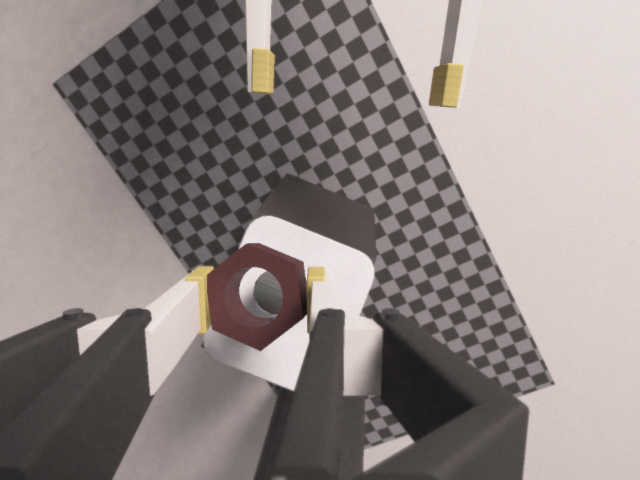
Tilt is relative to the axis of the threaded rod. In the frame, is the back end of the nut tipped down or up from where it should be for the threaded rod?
down
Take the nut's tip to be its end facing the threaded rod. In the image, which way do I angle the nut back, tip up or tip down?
Tip down
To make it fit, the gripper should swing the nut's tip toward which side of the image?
Left
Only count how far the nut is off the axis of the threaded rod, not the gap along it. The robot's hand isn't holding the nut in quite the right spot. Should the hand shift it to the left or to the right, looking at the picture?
It should shift it to the right.
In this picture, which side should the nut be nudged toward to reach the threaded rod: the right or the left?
It should be nudged toward the right.
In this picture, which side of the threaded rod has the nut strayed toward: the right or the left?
It has strayed toward the left.
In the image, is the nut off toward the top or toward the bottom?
Top
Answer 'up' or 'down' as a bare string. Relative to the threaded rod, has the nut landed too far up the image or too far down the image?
up
